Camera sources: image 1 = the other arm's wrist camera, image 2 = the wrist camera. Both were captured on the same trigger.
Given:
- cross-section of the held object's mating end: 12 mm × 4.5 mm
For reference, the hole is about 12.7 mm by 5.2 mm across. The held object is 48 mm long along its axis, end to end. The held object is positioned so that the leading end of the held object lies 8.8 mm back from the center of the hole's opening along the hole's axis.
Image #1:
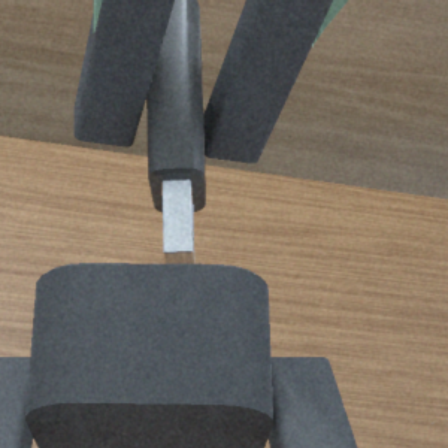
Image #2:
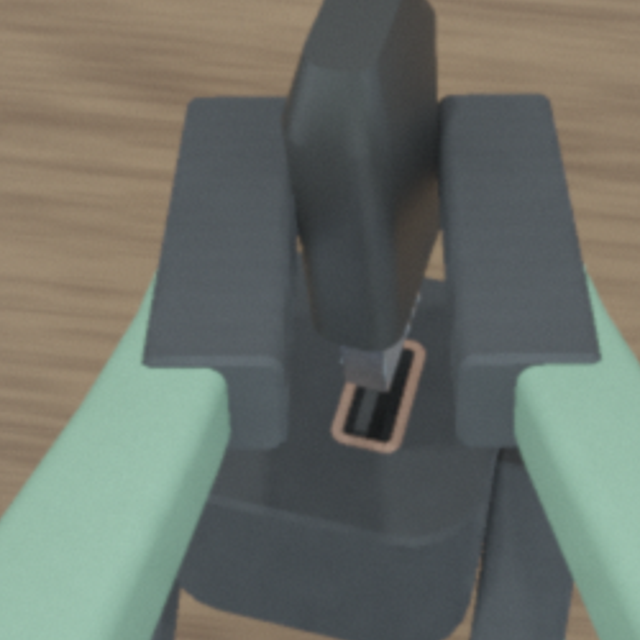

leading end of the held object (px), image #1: (180, 265)
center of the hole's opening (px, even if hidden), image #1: (178, 314)
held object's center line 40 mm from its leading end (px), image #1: (174, 39)
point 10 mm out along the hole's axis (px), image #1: (179, 258)
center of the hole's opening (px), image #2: (379, 391)
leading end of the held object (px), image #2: (383, 337)
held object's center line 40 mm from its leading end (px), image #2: (361, 81)
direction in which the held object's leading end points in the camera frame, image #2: [0.06, 0.63, 0.78]
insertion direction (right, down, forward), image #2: [-0.01, 0.75, 0.67]
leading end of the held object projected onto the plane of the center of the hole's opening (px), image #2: (380, 391)
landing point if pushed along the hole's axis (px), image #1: (179, 314)
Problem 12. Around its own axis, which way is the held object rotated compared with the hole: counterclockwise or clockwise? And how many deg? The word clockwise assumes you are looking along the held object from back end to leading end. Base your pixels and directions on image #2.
clockwise, 4°
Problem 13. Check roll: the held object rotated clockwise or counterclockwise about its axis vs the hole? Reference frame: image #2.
clockwise
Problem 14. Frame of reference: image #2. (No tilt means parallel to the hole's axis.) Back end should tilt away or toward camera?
away
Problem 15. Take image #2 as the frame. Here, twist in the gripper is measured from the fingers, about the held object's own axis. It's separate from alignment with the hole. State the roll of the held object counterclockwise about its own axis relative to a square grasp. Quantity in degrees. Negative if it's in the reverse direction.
-18
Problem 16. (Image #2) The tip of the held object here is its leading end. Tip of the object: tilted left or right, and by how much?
Right by 4°
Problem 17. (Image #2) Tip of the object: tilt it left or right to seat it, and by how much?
Left by 4°
